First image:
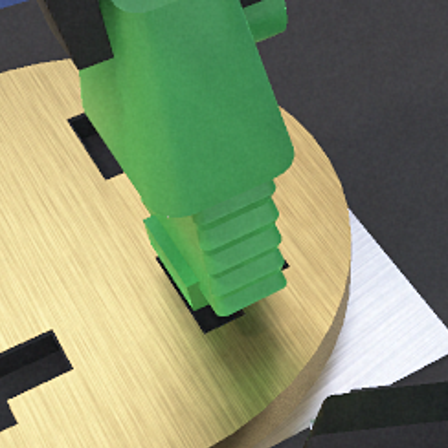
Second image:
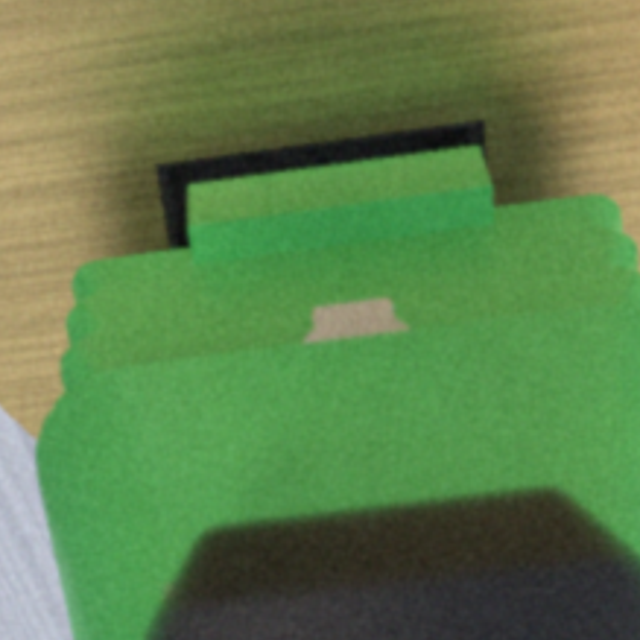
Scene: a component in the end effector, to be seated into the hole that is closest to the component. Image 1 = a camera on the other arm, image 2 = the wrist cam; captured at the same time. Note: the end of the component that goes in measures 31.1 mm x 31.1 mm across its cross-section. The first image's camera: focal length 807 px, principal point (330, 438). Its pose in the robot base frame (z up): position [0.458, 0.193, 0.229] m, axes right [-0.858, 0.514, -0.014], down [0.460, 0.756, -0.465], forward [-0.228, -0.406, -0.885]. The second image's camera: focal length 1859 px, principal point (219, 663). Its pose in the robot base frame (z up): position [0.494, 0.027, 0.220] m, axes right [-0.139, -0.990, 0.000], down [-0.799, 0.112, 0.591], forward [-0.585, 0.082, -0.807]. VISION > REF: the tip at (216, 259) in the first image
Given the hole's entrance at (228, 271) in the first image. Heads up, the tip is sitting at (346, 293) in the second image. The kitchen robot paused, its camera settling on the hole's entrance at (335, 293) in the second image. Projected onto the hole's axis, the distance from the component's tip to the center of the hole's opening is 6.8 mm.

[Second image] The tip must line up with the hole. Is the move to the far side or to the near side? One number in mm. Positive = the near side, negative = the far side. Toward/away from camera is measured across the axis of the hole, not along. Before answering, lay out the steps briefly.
The second image: tip at (346, 293), hole at (335, 293)
The first image: tip at (216, 259), hole at (228, 271)
Let g be the gap along the axis, d the offset away from the second image's camera, and s the offset to the right in the second image
s ≈ 1.3 mm
In the second image it looks 0.2 mm out along the axis: 0.43 g + 0.9 d - 0.01 s = 0.2
In the first image it looks 4.5 mm out along the axis: 0.64 g + 0.26 d + 0.72 s = 4.5
Solving: g = 6.8 mm, d = -3.0 mm
Answer: -3.0

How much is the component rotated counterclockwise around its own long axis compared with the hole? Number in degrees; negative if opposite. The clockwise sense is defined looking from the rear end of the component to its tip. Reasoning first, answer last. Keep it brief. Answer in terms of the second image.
Across its tip, its midline runs from (216, 310) to (478, 276)
Matched to the hole, that would run from (216, 310) to (478, 276)
So it's rolled about 0°
Answer: 0
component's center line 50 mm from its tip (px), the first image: (187, 136)
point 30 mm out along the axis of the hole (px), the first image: (216, 206)
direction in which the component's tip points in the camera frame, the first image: [0.03, 0.46, 0.89]
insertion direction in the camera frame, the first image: [0.01, 0.47, 0.89]
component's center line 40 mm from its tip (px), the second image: (371, 470)
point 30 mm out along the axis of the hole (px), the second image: (350, 418)
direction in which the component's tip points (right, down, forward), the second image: [0.00, -0.58, 0.81]
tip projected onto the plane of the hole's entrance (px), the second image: (343, 267)
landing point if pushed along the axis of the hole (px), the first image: (218, 272)

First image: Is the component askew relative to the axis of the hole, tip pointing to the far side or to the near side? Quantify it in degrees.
0°
